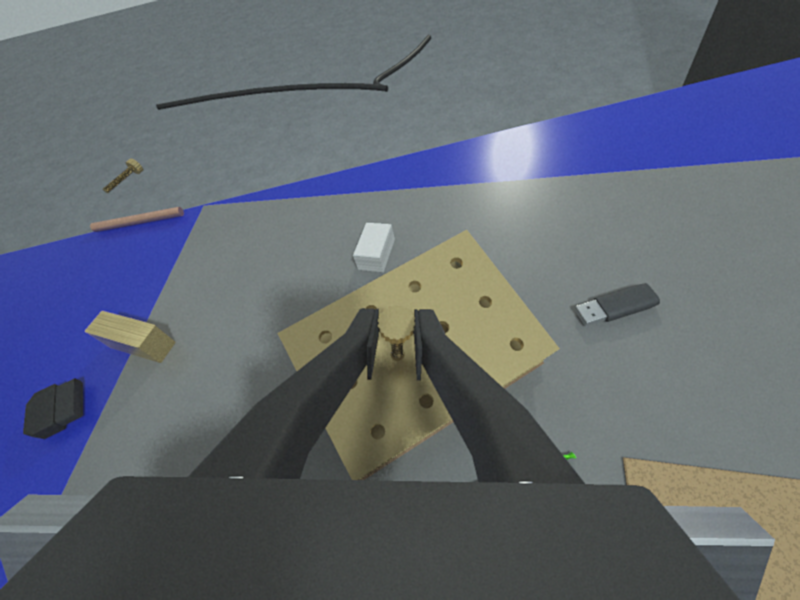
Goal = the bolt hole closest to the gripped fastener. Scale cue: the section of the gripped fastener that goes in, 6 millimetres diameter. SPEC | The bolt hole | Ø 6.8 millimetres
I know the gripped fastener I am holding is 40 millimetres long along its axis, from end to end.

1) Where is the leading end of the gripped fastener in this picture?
(397, 352)
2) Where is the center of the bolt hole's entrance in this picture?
(397, 354)
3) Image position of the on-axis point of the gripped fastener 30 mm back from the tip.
(396, 330)
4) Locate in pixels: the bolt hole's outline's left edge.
(390, 354)
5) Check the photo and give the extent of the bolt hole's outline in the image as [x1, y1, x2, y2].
[390, 347, 404, 360]
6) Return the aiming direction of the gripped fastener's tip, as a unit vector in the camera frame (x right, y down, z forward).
[0.00, 0.41, 0.91]
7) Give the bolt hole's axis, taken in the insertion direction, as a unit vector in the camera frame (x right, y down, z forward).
[0.02, 0.37, 0.93]
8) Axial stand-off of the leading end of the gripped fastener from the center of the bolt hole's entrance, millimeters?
Can't tell exactly from nearly end-on: roughly 0 to 5 mm. A look from the side would settle it.
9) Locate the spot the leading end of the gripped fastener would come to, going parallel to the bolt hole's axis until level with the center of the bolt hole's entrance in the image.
(397, 353)
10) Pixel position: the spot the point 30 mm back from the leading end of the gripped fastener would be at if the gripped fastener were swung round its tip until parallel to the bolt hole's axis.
(395, 333)
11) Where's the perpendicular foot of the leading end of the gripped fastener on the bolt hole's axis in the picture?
(397, 352)
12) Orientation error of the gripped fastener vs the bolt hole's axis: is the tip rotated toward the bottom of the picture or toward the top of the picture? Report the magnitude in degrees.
Down, 3°
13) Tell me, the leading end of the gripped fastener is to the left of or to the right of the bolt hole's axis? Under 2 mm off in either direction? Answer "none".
none
